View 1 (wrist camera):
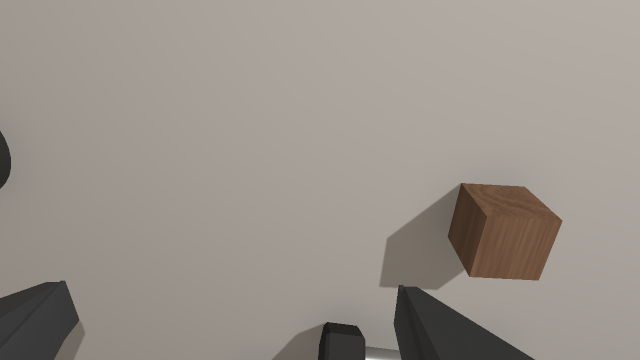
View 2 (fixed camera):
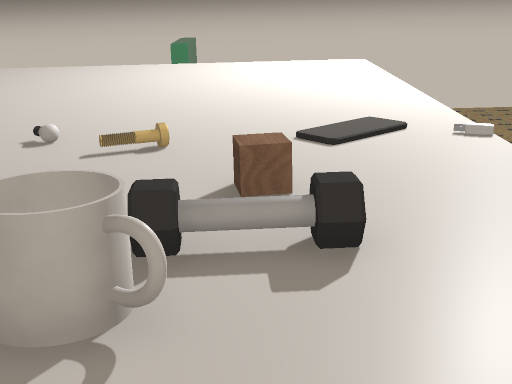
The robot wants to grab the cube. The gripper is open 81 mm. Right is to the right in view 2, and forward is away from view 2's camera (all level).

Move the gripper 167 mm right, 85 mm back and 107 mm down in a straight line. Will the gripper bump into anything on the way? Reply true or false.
false
